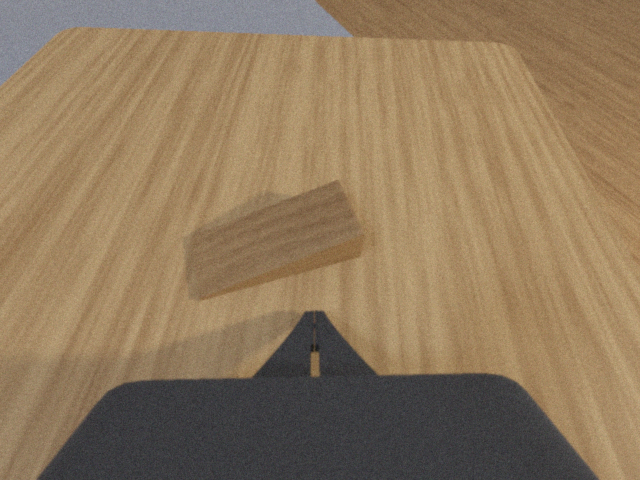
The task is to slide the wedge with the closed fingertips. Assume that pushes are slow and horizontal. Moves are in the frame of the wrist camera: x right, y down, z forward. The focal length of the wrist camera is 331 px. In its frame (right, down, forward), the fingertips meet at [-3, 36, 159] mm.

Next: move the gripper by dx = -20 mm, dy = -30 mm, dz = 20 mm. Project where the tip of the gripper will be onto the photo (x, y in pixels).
[277, 250]

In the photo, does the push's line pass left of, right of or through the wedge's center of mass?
Left of it

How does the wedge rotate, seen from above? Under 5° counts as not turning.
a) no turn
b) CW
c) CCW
b
